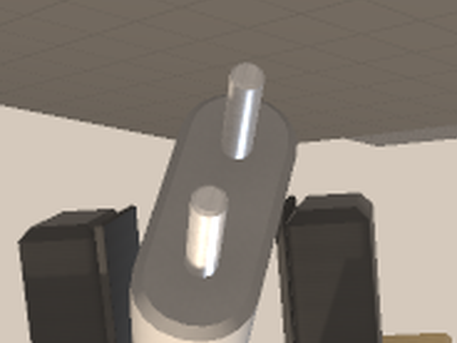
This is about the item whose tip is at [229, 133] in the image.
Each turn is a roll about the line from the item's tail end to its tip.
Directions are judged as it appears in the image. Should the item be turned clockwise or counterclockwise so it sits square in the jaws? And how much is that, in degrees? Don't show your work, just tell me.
counterclockwise, 12 degrees
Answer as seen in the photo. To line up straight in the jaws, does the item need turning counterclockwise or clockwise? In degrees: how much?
counterclockwise, 12 degrees
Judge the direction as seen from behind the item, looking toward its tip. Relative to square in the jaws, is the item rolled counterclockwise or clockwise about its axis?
counterclockwise
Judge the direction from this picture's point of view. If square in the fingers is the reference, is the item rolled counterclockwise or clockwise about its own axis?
clockwise
